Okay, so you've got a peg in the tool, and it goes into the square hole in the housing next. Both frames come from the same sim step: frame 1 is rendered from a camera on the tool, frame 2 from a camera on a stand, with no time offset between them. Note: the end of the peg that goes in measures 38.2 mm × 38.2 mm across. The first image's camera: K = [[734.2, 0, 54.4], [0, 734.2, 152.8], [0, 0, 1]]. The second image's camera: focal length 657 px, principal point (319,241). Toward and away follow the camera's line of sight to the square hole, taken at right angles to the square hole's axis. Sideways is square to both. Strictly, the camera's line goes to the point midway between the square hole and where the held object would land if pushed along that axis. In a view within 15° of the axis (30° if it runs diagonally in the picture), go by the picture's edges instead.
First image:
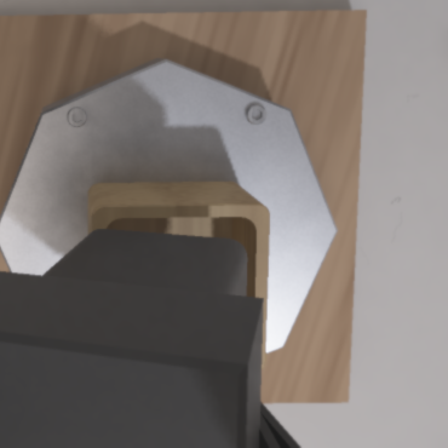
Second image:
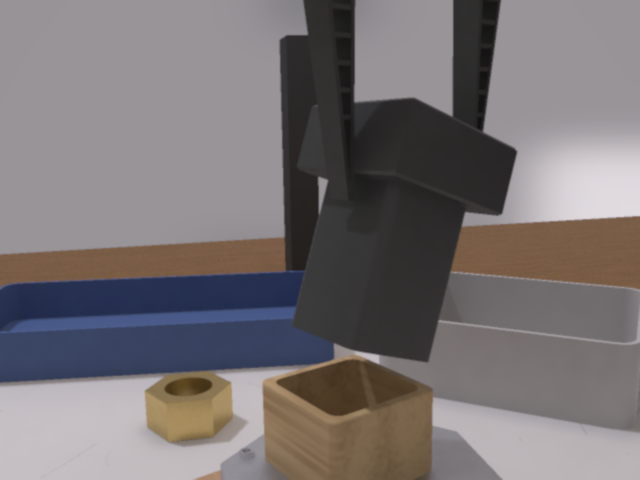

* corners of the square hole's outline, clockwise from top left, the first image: (104,218), (257,216), (253,361), (105,362)
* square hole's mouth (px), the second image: (345,384)
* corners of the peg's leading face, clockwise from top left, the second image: (286,324), (363,337), (433,363), (352,351)
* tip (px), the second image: (359,343)
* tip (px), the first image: (163,311)
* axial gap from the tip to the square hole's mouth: 14 mm
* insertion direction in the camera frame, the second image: [0.02, 0.98, 0.18]
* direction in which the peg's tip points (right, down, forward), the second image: [-0.24, 0.97, -0.03]
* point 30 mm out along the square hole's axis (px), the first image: (201,336)
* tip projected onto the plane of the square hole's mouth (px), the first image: (155,291)
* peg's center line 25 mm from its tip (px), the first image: (138,354)
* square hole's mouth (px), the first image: (180,290)
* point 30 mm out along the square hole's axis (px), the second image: (345,303)
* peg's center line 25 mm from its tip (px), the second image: (375,275)
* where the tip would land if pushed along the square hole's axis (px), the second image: (359,380)
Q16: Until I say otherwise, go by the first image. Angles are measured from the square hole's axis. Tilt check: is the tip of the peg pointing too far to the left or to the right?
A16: right
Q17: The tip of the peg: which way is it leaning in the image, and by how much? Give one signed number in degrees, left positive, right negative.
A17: -18°
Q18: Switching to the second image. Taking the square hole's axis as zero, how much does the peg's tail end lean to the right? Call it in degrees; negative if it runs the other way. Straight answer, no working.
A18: 14
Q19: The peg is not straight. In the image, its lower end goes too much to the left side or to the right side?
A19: left
